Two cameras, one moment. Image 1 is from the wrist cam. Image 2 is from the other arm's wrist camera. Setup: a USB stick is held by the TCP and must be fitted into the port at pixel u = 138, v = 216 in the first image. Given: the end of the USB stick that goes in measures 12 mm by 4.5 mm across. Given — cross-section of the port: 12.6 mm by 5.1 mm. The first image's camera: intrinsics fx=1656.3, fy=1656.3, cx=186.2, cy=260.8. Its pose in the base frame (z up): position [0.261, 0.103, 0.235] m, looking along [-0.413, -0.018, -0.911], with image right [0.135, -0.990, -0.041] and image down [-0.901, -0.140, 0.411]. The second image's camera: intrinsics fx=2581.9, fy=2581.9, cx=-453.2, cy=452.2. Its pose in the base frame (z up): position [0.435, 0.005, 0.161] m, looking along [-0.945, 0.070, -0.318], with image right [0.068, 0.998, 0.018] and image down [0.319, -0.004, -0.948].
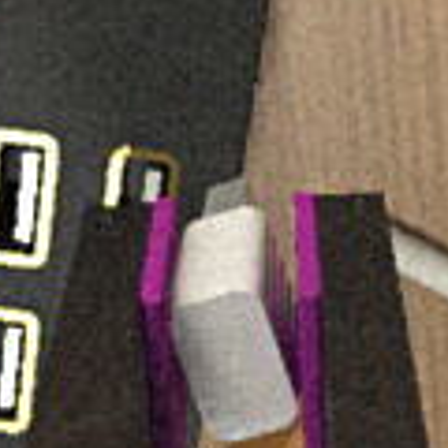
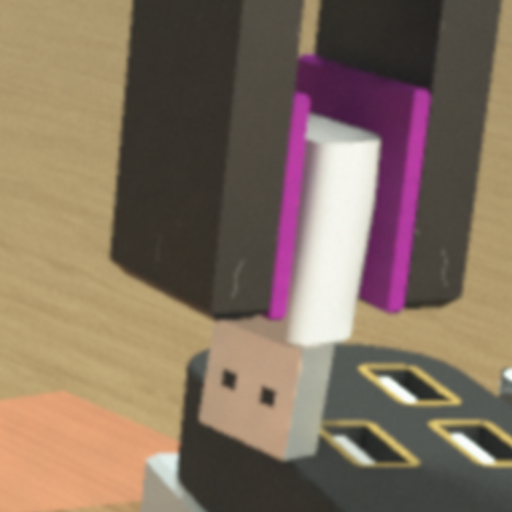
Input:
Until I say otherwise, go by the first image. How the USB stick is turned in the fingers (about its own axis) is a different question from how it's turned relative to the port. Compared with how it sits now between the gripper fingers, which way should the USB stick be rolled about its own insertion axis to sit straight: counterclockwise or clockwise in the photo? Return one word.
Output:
clockwise

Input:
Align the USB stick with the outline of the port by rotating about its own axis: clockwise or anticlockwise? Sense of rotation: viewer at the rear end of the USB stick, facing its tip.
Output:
Clockwise

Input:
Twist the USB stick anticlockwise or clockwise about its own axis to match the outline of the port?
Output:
Clockwise

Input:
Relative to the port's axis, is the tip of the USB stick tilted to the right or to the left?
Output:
Right

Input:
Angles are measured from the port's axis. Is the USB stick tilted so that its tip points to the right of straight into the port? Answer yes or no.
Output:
yes

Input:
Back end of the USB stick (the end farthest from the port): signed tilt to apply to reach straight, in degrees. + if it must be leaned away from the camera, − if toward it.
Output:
3°

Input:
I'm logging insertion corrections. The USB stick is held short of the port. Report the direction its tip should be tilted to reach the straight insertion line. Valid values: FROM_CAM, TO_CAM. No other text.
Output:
TO_CAM

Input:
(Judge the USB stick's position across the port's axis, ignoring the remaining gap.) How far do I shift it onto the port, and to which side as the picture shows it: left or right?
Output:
11.1 mm to the left

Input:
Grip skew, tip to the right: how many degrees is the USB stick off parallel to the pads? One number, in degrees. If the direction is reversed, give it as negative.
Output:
1
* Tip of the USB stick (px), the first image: (246, 235)
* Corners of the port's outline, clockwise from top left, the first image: (121, 155), (171, 162), (155, 275), (107, 268)
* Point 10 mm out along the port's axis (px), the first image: (131, 256)
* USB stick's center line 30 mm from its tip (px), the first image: (234, 356)
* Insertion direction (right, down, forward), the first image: [0.04, -0.41, 0.91]
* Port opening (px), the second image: (363, 443)
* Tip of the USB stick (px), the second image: (255, 438)
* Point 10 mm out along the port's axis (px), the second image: (375, 348)
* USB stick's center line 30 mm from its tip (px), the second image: (304, 147)
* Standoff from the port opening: 0.5 mm
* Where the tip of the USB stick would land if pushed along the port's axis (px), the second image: (255, 443)
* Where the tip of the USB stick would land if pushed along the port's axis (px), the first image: (246, 233)

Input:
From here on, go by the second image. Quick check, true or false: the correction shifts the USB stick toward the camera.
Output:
False

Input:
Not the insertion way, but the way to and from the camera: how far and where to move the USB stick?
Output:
3.9 mm farther from the camera
